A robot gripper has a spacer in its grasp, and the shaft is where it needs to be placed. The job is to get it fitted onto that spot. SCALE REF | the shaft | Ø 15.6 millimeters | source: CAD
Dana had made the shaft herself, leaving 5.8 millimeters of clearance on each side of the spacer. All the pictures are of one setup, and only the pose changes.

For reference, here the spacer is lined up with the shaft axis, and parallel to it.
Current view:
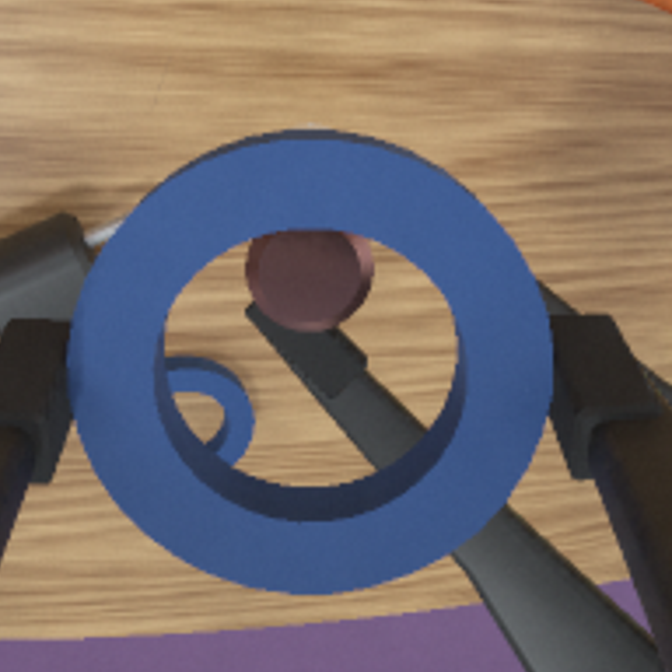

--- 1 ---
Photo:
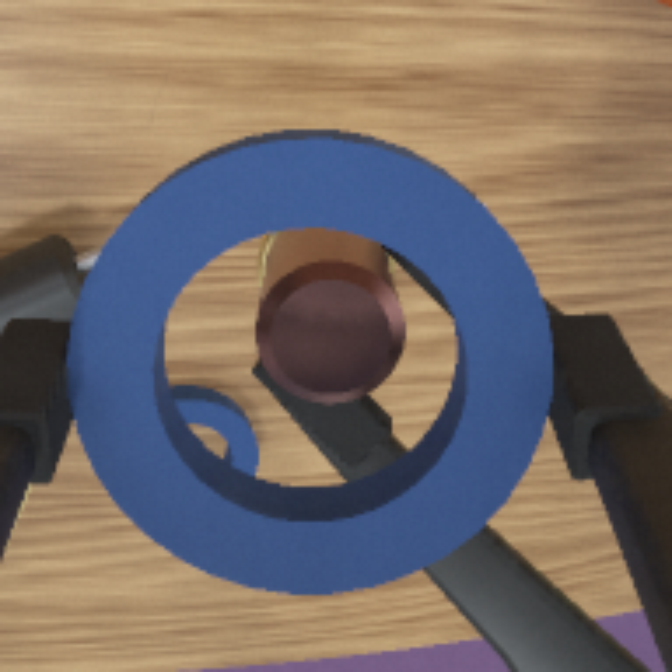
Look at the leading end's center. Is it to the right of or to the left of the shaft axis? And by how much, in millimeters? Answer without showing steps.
2.0 mm left
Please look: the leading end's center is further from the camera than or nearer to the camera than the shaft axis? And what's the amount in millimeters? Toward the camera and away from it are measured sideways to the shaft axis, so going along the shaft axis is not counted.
1.8 mm nearer

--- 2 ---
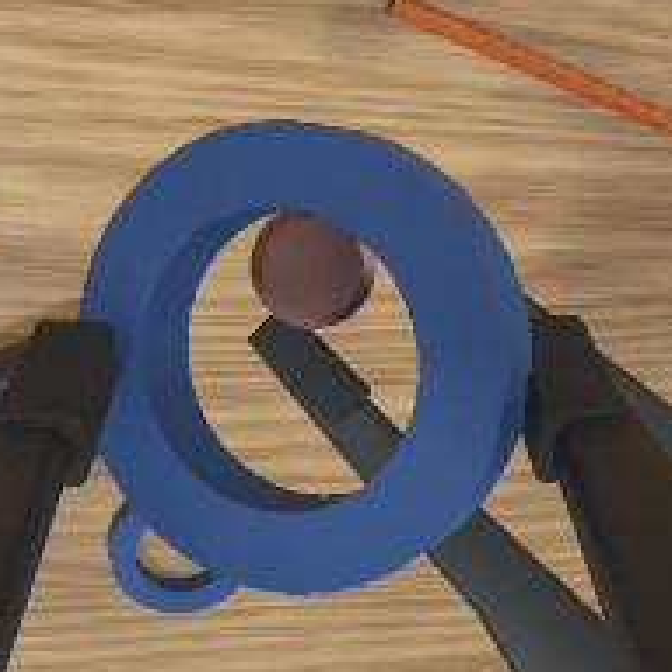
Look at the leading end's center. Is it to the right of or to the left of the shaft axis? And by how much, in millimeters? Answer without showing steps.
0.2 mm left
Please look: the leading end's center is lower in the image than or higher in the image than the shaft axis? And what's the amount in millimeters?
6.4 mm lower

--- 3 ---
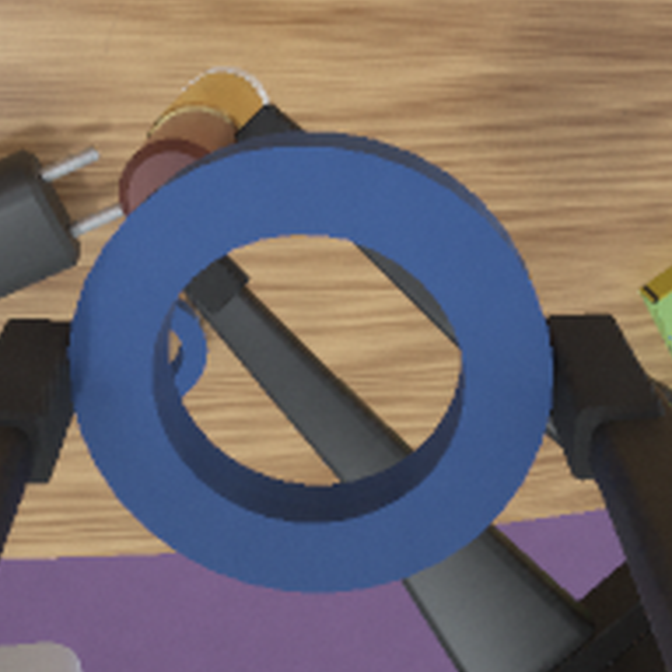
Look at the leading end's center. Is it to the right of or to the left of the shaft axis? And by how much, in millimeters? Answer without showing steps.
19.7 mm right
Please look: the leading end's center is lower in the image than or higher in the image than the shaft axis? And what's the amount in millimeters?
3.5 mm lower

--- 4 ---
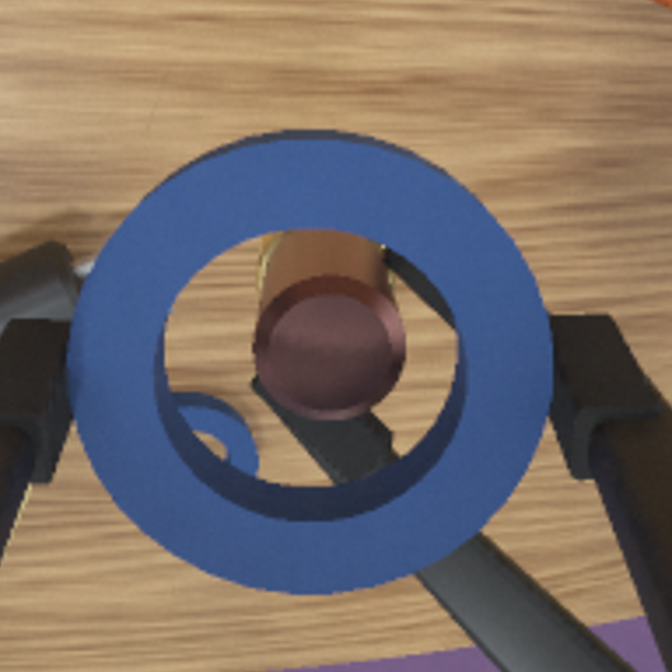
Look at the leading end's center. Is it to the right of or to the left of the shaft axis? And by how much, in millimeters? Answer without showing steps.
1.9 mm left
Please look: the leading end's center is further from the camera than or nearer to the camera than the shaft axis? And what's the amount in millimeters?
2.6 mm nearer

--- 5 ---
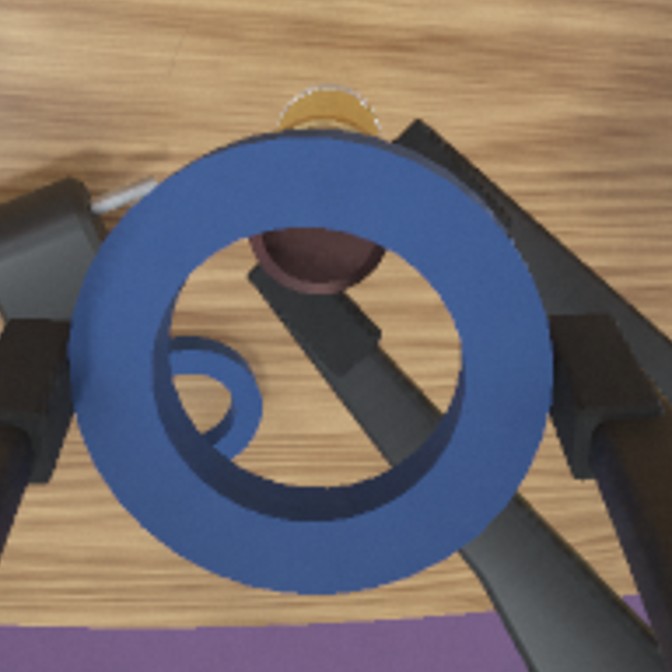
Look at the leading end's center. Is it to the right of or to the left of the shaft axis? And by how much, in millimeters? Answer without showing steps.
0.1 mm left
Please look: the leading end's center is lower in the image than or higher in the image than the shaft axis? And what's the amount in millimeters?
8.6 mm lower

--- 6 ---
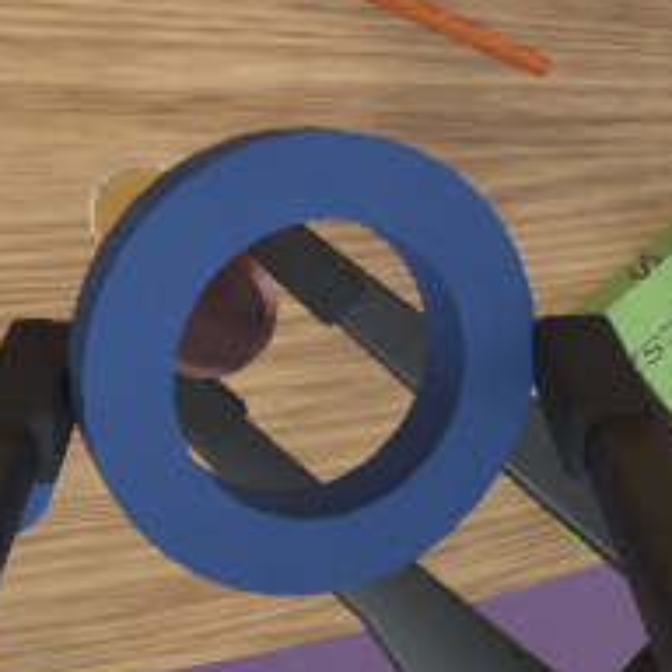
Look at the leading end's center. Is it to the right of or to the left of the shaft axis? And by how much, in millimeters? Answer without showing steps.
4.1 mm right
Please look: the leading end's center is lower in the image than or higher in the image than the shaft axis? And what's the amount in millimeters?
1.3 mm higher
